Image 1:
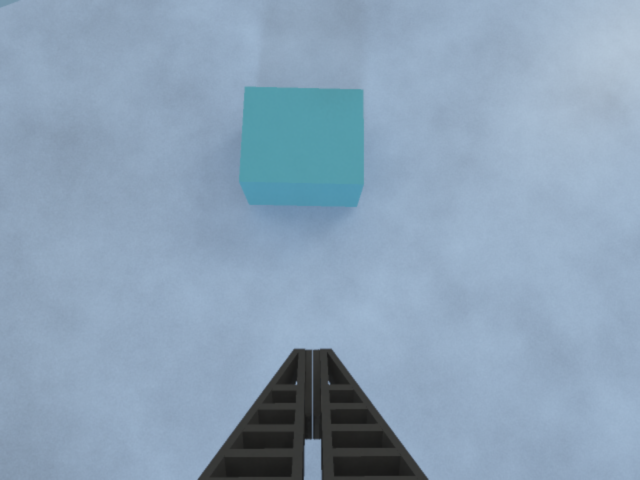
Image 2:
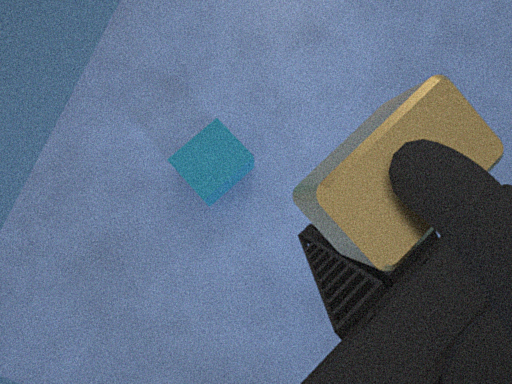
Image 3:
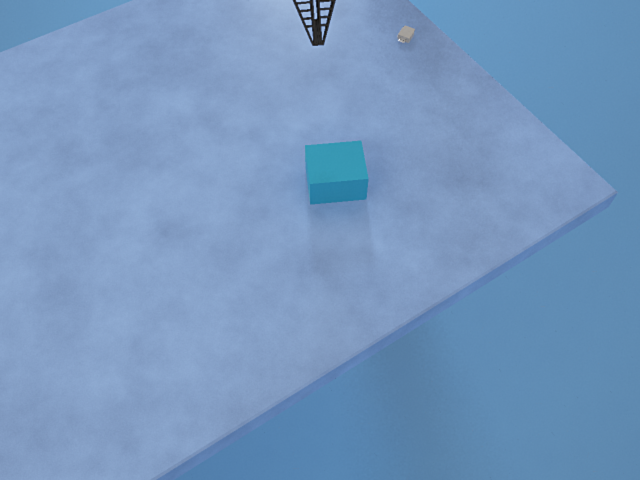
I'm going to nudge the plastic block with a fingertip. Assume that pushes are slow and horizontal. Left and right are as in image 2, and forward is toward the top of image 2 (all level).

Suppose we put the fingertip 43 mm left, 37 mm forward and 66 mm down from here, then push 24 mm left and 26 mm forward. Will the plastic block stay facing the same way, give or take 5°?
Yes.
